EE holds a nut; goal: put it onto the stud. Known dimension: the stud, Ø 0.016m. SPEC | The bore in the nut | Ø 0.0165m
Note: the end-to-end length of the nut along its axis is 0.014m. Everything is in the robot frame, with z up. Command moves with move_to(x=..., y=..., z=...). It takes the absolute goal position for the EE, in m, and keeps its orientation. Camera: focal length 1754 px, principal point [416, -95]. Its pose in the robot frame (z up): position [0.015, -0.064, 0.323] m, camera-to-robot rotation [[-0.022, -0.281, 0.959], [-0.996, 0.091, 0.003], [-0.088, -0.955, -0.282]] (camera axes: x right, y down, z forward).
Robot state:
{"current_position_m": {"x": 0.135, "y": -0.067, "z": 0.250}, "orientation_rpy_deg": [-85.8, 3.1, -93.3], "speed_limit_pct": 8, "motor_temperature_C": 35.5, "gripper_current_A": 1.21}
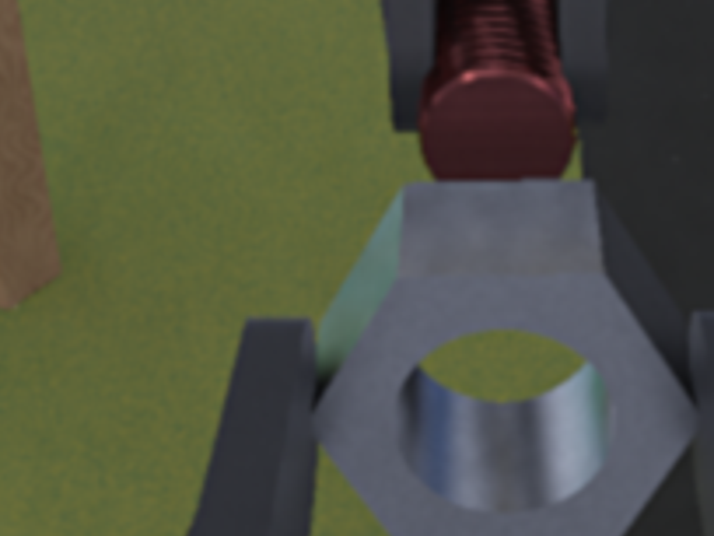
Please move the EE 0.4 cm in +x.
move_to(x=0.139, y=-0.067, z=0.250)
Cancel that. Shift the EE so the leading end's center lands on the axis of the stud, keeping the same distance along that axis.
move_to(x=0.135, y=-0.067, z=0.250)
